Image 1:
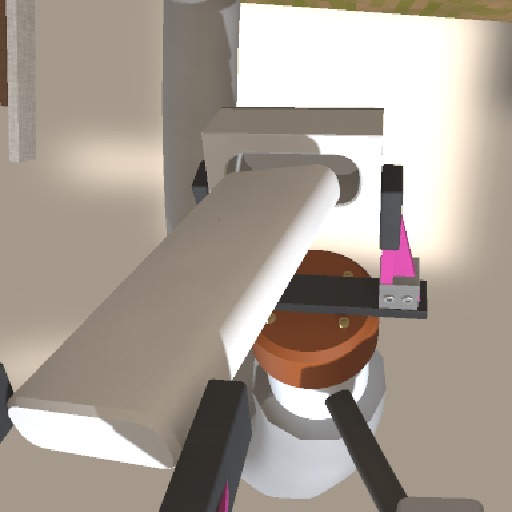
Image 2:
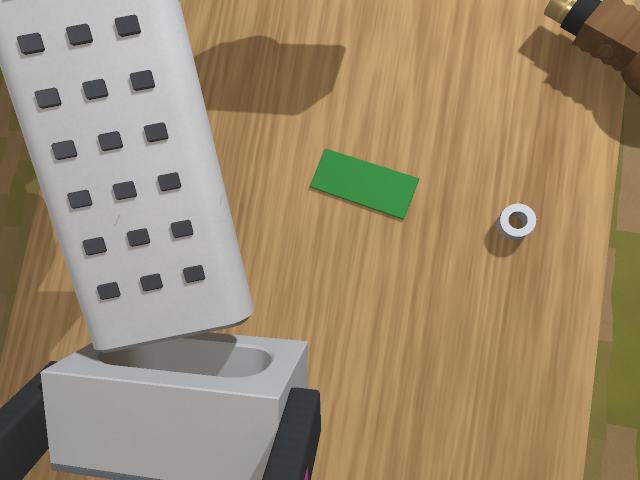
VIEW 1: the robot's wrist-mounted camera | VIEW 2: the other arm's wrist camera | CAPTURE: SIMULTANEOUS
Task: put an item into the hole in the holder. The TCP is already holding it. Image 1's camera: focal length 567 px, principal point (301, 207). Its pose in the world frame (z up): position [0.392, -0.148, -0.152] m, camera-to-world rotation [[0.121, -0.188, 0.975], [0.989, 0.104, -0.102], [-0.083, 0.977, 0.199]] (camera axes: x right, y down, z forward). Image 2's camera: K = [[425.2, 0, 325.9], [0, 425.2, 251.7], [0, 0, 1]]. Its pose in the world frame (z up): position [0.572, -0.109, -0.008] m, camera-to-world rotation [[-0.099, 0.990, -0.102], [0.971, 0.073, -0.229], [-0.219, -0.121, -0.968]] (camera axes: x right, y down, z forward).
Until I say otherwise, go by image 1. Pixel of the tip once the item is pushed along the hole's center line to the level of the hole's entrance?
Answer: (283, 178)

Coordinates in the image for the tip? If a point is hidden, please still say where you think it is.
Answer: (280, 186)

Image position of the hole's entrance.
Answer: (292, 179)

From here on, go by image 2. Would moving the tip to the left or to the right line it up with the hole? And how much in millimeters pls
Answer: 2 mm right

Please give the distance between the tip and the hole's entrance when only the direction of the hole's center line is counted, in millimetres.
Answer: 7

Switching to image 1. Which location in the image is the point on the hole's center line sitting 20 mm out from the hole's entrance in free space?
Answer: (282, 206)

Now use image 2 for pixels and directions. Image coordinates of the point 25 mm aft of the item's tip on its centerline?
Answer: (153, 246)

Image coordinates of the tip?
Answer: (177, 330)

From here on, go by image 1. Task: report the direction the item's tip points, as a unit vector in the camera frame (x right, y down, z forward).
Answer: [0.34, -0.50, 0.79]

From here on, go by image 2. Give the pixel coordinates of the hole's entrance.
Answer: (187, 354)

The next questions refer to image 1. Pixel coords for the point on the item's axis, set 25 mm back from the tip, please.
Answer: (251, 224)

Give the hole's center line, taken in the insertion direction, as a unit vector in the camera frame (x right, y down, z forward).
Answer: [0.14, -0.47, 0.87]

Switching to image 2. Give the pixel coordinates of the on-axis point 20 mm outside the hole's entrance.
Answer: (184, 287)

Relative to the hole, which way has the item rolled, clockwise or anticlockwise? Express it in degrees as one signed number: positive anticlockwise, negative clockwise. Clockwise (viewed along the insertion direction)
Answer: 12.8

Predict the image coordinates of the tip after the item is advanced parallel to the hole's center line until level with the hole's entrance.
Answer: (178, 352)

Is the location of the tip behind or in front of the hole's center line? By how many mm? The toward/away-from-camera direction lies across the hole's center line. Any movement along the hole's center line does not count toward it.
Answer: 2 mm behind

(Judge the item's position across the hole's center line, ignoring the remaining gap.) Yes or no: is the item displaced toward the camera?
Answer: No

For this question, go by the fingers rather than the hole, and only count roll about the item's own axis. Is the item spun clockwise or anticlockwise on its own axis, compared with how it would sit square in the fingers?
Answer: Anticlockwise
